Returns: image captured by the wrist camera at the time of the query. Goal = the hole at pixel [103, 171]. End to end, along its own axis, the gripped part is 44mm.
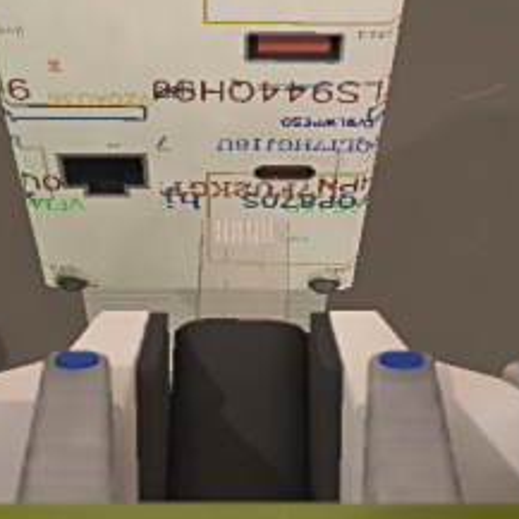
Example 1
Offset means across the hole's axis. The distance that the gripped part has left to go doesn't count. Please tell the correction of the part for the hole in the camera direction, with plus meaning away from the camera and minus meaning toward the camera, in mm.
+12.7 mm
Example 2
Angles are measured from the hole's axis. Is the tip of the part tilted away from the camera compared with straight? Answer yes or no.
no
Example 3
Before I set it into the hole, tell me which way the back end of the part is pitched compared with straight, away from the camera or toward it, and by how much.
Away from the camera by 11°
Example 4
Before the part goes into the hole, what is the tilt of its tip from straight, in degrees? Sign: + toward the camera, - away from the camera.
+11°
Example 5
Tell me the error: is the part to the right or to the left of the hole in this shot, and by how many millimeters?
To the right, 20.7 millimeters
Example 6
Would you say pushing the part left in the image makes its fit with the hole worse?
No
